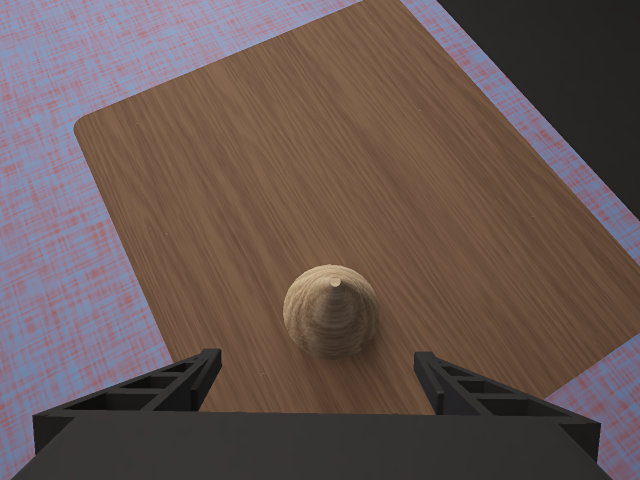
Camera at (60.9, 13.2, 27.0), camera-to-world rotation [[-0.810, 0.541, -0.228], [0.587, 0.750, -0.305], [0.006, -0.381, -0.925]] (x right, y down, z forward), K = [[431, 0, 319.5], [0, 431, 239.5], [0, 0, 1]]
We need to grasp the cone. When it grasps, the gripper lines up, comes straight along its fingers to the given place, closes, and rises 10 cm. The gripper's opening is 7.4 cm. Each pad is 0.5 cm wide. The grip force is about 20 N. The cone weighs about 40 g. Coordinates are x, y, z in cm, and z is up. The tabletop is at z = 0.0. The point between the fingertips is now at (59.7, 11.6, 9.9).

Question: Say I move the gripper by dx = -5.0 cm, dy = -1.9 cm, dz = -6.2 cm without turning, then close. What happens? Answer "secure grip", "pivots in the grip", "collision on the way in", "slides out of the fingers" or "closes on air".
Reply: secure grip
